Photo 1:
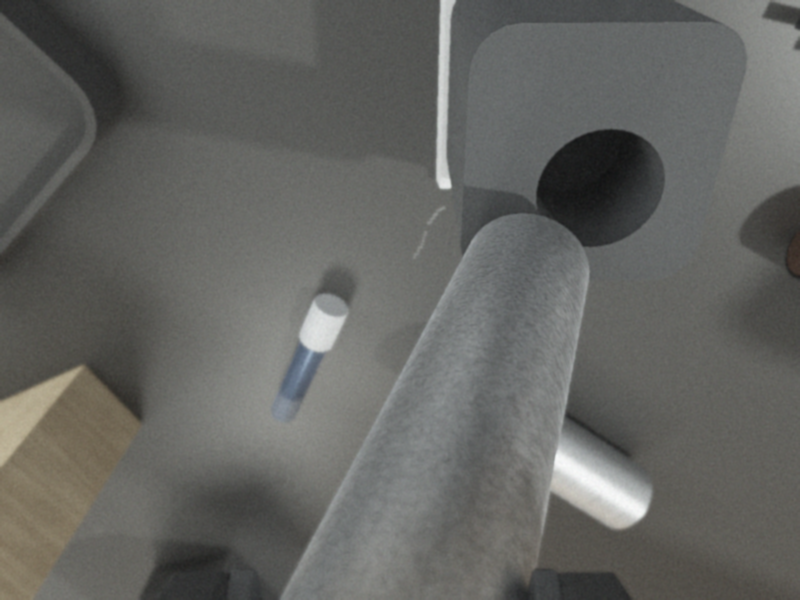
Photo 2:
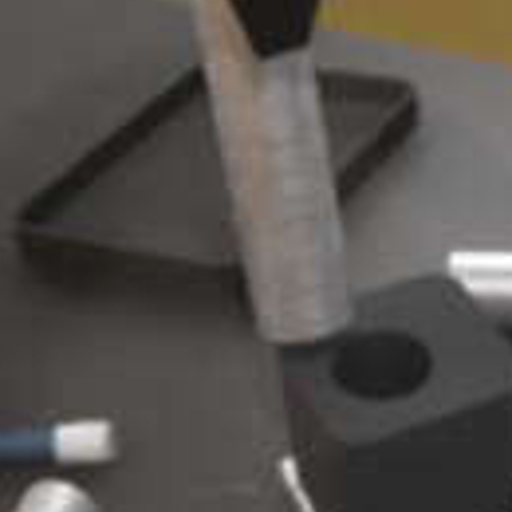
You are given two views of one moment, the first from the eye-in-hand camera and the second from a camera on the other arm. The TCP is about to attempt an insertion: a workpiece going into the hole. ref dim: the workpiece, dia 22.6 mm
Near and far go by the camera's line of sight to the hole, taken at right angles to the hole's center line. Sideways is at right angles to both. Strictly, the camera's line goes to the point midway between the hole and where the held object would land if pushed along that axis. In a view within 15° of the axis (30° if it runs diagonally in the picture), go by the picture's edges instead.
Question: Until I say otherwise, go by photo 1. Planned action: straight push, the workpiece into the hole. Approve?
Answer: Not yet. Tilt the workpiece's rear end 16 degrees to the right and 10 degrees away from the viewer, pivoting on its leading end. Move the workpiece 17.8 mm to the right and 4.4 mm toward the viewer. Then slide it straight in.

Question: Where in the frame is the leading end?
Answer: (525, 270)

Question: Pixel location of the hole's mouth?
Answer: (599, 191)

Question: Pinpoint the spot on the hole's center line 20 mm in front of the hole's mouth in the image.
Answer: (632, 243)

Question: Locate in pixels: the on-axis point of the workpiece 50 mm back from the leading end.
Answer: (458, 461)

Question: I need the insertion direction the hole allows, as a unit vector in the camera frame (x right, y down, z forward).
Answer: [-0.01, -0.55, 0.84]

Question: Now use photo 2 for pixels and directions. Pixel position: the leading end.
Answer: (307, 320)

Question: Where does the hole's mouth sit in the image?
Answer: (382, 364)

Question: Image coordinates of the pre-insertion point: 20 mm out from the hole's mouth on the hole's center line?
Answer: (377, 297)

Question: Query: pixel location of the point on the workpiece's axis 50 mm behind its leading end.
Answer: (266, 108)

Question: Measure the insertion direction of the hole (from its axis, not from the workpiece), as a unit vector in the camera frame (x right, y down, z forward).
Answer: [-0.01, 0.75, 0.67]

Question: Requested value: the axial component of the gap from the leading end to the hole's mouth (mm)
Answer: 7.6 mm

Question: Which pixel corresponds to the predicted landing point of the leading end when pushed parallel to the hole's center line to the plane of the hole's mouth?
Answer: (310, 344)

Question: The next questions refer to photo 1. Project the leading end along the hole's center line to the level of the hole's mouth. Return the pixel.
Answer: (519, 250)

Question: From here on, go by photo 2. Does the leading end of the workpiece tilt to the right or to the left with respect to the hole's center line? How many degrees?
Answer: Right, 5 degrees

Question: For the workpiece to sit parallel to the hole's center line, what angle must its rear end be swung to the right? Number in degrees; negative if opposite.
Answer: 5
